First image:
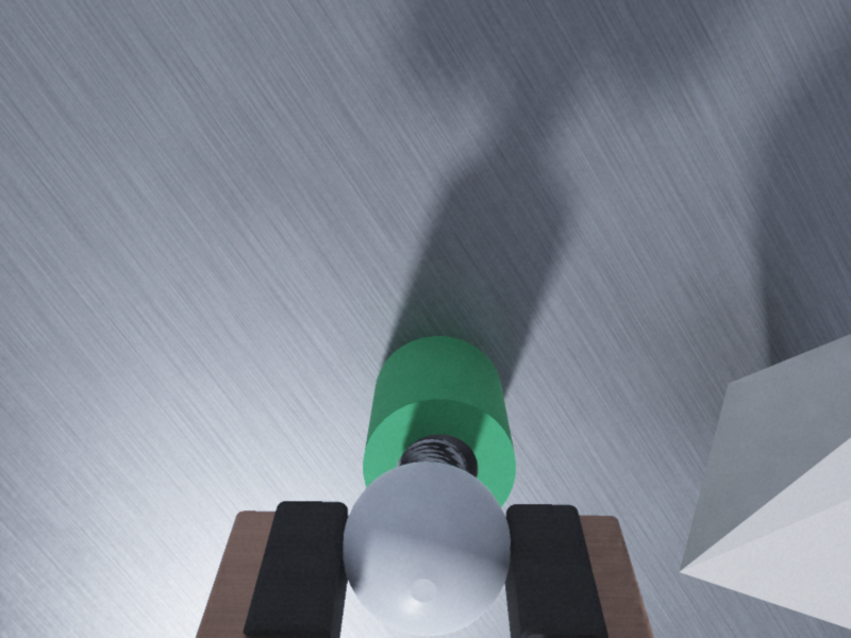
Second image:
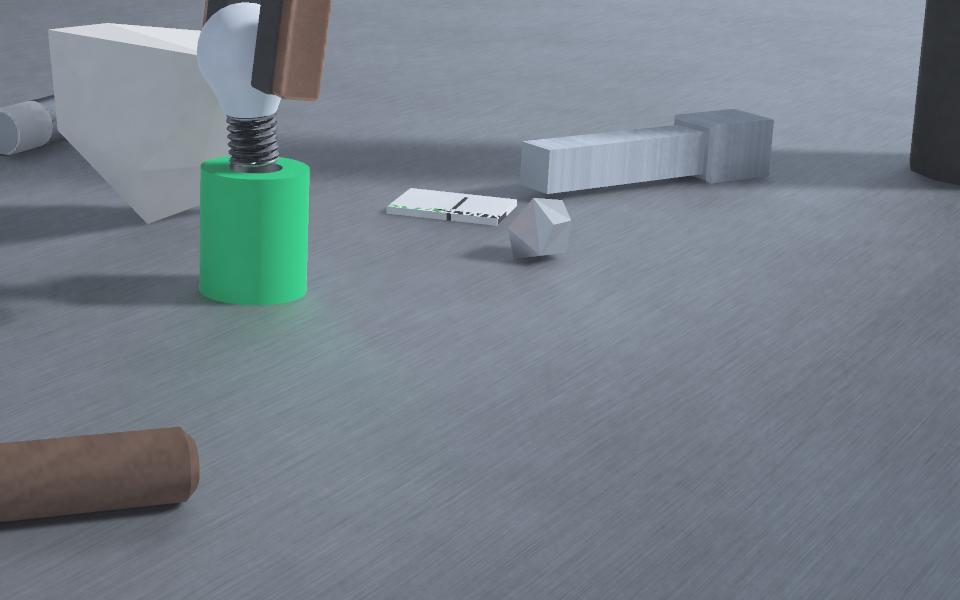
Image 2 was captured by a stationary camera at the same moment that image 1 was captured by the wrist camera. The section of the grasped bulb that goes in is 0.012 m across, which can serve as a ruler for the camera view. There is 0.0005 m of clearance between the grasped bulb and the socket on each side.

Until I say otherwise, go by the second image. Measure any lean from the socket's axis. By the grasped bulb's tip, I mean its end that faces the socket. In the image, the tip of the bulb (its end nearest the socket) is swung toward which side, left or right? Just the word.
right
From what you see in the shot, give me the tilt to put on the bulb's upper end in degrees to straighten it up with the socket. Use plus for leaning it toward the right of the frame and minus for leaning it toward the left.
5°
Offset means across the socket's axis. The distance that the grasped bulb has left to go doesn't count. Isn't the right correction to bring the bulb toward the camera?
No
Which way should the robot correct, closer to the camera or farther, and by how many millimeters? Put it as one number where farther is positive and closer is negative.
+1 mm
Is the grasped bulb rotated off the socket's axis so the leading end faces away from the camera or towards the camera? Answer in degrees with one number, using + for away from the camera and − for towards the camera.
4
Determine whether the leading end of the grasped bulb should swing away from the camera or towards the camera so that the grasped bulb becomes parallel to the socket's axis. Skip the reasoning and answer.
towards
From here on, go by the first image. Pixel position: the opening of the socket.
x=439, y=469
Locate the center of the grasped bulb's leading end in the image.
x=432, y=471
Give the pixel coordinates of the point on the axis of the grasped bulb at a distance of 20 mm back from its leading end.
x=428, y=526
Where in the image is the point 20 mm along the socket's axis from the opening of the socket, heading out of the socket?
x=440, y=537
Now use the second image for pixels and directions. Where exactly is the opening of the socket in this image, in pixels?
x=255, y=167
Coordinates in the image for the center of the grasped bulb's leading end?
x=254, y=160
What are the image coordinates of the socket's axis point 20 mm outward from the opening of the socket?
x=256, y=82
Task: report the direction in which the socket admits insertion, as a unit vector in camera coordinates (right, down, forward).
[-0.05, 0.96, 0.29]
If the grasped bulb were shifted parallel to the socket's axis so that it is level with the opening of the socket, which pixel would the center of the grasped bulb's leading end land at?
x=254, y=168
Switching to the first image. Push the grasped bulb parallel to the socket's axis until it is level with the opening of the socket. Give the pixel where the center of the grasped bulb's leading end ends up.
x=432, y=465
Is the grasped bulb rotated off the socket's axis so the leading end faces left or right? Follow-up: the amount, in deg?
2° right
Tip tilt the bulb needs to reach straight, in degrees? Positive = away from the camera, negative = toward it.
-6°
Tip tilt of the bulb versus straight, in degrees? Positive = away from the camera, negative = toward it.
+6°
